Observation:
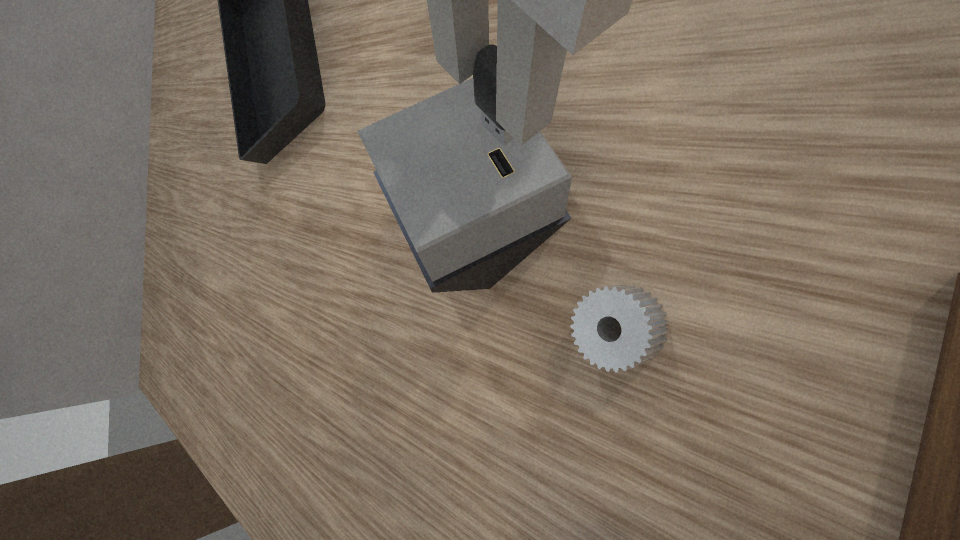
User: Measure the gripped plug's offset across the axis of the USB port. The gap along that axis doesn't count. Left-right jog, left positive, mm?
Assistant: -1 mm
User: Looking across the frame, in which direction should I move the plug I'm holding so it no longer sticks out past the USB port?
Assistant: To the right.
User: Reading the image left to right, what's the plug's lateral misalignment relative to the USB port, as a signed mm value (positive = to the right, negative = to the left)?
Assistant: -1 mm
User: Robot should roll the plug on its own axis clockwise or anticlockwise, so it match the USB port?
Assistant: clockwise
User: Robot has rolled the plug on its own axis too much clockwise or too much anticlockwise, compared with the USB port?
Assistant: anticlockwise
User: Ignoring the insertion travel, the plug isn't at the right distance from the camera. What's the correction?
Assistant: Move it farther from the camera.
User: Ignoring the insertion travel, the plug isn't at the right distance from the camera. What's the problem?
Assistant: It's too close to the camera.
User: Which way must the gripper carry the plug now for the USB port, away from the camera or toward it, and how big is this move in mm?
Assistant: Away from the camera, 2 mm.
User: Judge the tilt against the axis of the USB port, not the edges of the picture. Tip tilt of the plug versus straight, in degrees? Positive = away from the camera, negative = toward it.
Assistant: +5.7°
